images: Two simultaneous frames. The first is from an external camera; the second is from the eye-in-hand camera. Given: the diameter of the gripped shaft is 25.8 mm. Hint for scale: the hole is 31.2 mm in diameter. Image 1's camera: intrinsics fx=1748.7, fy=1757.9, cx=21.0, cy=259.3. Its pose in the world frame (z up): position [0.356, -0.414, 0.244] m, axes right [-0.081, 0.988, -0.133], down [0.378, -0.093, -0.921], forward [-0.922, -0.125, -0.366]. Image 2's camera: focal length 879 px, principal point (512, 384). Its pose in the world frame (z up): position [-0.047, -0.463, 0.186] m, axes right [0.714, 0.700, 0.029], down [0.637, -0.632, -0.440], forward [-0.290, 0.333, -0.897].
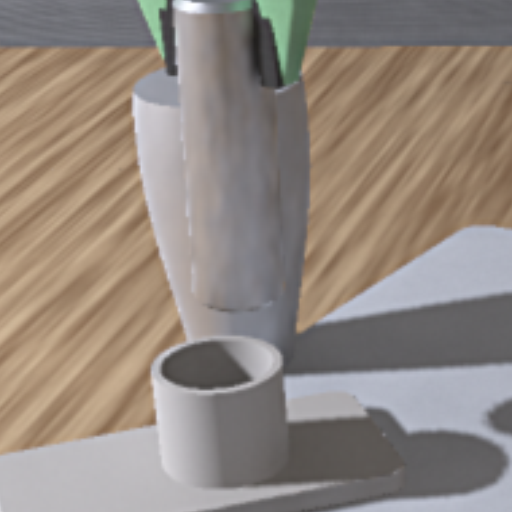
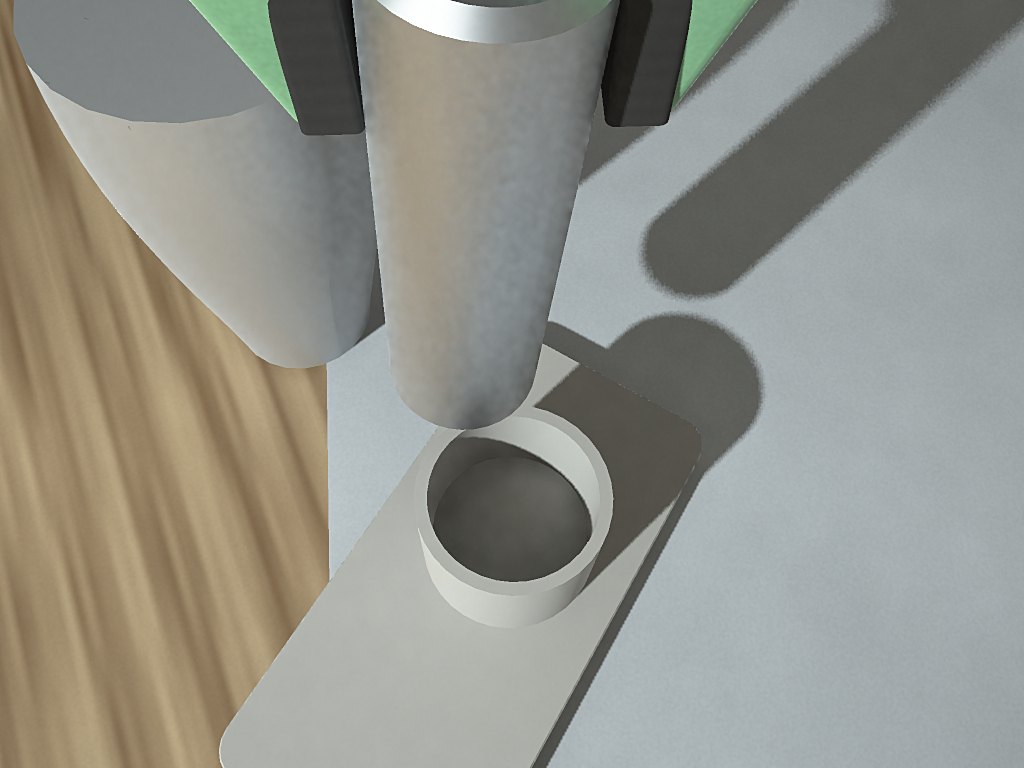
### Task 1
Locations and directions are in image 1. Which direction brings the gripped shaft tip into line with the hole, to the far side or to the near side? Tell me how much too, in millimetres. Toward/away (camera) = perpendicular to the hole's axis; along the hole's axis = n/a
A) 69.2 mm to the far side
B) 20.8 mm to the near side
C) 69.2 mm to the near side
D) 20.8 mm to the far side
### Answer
B

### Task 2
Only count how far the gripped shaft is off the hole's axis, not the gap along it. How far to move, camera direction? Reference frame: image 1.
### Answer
20.8 mm toward the camera.

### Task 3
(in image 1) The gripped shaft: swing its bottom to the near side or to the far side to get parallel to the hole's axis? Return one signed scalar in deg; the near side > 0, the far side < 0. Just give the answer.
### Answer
+2

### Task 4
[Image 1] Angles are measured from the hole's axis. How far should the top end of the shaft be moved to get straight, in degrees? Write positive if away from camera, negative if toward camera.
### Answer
+2°

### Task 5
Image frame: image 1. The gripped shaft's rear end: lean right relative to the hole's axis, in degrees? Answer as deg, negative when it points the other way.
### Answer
+2

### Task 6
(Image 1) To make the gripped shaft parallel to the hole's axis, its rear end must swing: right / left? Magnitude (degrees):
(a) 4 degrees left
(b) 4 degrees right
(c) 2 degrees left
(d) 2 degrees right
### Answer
c
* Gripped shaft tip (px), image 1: (239, 295)
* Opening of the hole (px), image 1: (216, 363)
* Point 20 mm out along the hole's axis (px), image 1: (209, 296)
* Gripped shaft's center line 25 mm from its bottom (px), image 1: (234, 213)
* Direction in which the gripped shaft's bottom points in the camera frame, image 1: [0.10, 0.91, 0.40]
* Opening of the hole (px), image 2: (513, 495)
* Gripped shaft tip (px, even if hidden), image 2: (463, 367)
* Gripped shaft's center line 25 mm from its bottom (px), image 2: (467, 293)
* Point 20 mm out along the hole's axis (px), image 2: (517, 454)
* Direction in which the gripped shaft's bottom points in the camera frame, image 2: [-0.08, 0.44, 0.90]
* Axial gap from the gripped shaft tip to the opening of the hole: 10.6 mm
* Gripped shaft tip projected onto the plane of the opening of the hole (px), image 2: (464, 393)
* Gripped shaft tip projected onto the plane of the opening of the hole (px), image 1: (242, 329)
